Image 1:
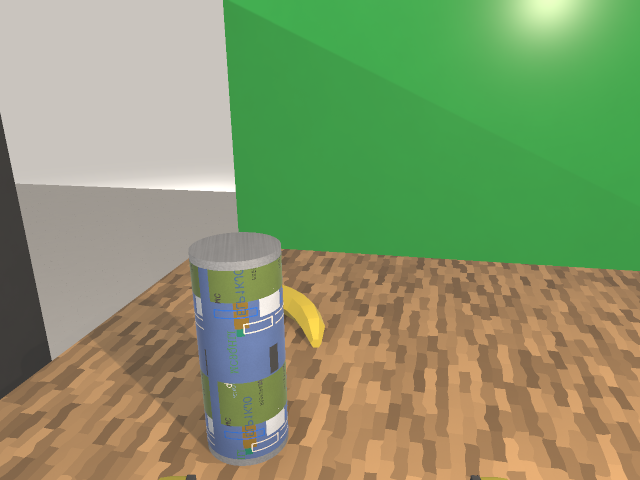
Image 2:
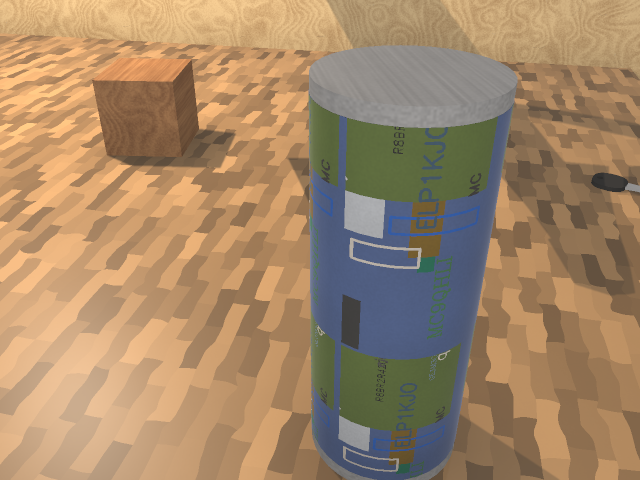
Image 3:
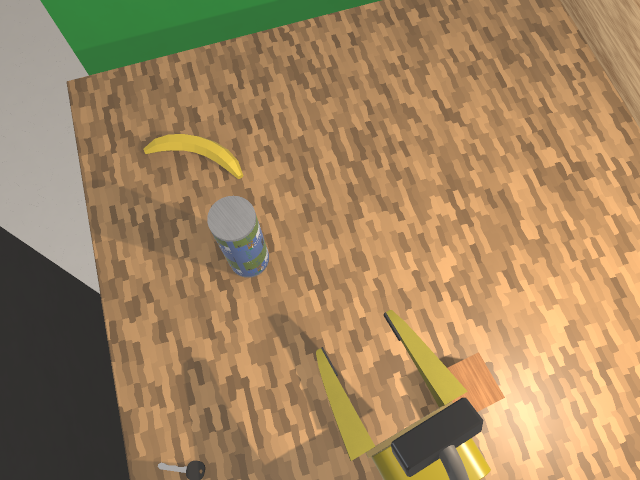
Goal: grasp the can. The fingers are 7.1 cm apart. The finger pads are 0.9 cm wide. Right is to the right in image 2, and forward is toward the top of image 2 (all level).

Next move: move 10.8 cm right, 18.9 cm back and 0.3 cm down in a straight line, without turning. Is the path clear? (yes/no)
no
